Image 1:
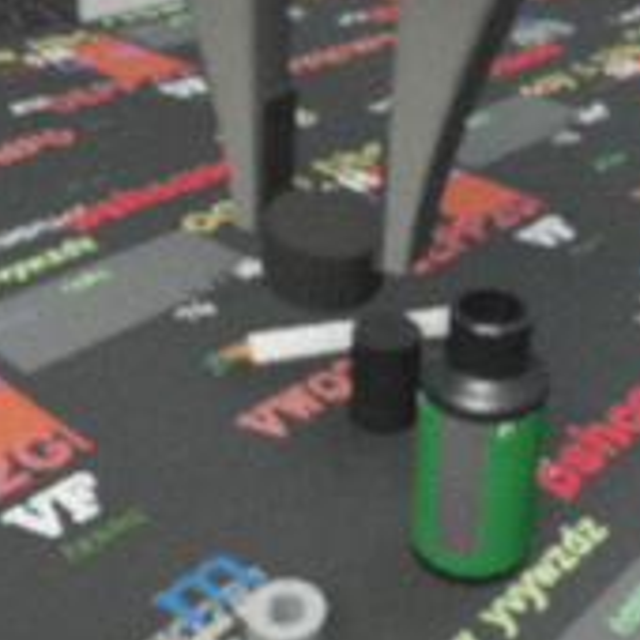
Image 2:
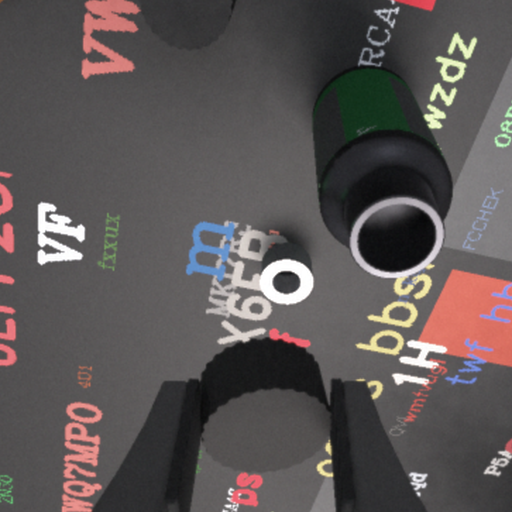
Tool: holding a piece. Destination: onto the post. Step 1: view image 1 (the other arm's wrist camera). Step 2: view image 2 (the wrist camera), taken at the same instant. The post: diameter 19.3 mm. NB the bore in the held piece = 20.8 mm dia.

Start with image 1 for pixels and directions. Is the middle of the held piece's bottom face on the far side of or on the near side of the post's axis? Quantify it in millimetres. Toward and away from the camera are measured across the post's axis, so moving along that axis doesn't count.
12.0 mm to the near side

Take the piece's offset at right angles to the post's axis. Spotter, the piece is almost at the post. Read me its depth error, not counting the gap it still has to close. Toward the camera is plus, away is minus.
+12.0 mm

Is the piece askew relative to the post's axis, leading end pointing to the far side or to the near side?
far side

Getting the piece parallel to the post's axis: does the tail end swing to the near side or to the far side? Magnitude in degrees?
7° to the far side

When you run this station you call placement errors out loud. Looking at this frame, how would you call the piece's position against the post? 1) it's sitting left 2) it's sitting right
1

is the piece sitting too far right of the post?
no

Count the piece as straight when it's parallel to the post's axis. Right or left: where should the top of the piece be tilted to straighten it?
left

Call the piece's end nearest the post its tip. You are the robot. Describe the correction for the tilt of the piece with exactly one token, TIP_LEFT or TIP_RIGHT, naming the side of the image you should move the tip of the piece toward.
TIP_RIGHT
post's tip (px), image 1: (491, 307)
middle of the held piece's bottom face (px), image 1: (322, 273)
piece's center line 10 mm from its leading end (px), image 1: (327, 234)
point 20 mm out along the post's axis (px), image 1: (498, 226)
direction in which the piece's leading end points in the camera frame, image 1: [-0.15, 0.82, 0.55]
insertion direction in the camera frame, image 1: [-0.05, 0.89, 0.45]
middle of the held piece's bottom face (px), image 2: (260, 382)
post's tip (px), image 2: (396, 239)
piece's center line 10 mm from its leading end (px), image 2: (265, 419)
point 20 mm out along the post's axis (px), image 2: (412, 298)
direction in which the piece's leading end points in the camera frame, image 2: [-0.14, -0.65, 0.75]
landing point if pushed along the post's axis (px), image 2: (262, 342)
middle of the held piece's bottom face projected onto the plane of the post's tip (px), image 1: (321, 328)

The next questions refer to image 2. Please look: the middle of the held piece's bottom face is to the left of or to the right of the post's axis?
left

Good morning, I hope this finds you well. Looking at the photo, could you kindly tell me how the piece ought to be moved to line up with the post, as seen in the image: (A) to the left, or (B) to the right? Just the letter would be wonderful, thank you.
B

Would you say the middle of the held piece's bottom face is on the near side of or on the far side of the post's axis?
far side
